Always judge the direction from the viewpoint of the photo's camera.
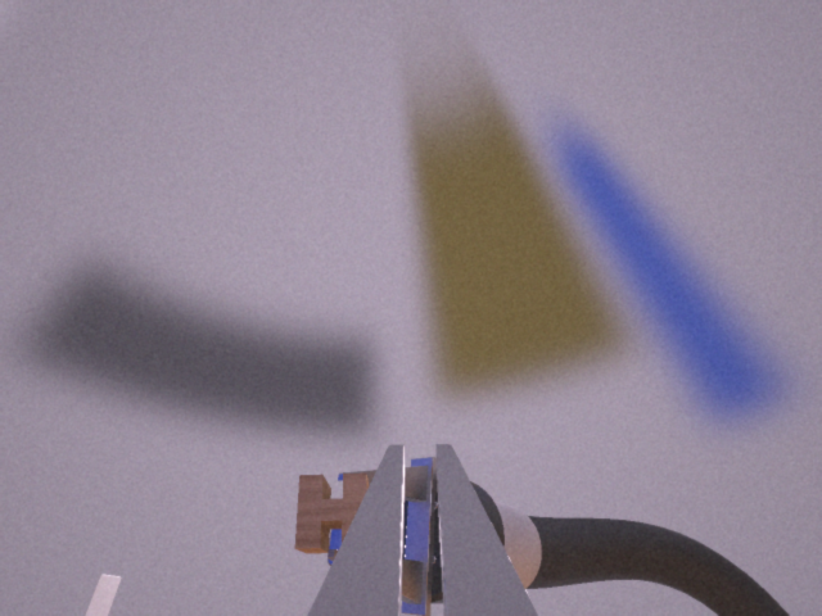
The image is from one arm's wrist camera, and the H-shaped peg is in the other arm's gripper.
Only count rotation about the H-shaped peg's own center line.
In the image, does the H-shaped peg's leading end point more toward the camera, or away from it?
toward
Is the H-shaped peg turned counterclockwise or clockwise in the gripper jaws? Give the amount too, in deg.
counterclockwise, 6°
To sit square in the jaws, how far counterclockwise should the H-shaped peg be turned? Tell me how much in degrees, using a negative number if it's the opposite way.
-6
